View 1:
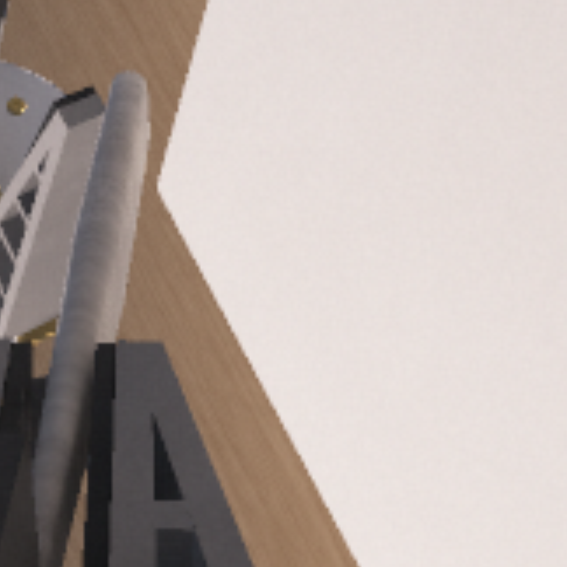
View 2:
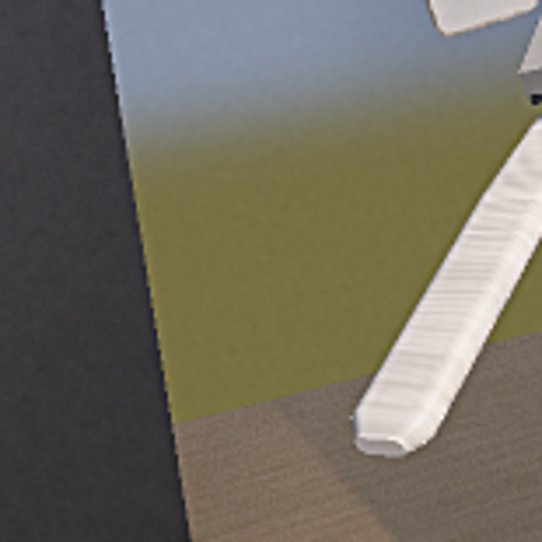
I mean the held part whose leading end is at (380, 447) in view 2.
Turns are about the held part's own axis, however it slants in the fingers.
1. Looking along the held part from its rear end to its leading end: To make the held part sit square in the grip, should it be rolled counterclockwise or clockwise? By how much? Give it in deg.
clockwise, 5°

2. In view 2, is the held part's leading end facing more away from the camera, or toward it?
toward
